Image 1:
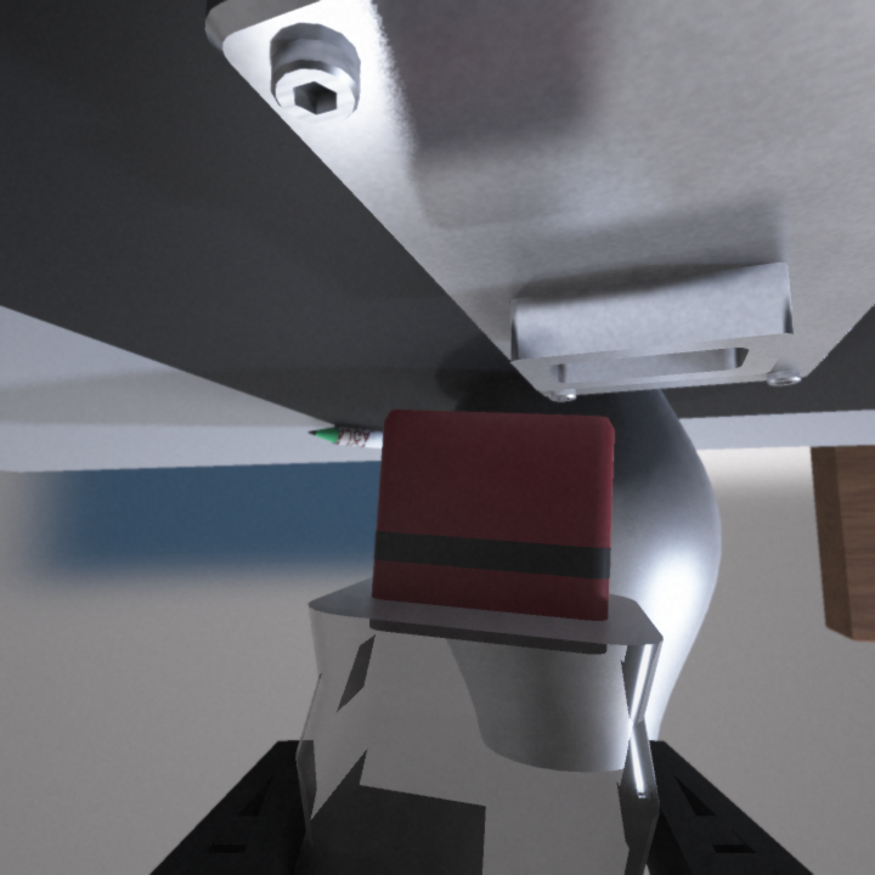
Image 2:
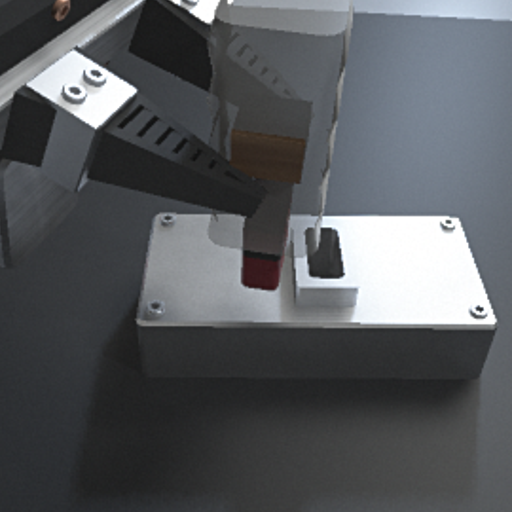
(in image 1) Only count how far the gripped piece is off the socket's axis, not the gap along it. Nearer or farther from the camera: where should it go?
farther

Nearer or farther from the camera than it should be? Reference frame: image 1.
nearer

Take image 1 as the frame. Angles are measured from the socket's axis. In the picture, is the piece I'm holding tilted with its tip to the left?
No

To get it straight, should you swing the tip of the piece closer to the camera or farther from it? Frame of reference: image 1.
farther

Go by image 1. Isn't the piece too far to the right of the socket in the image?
No
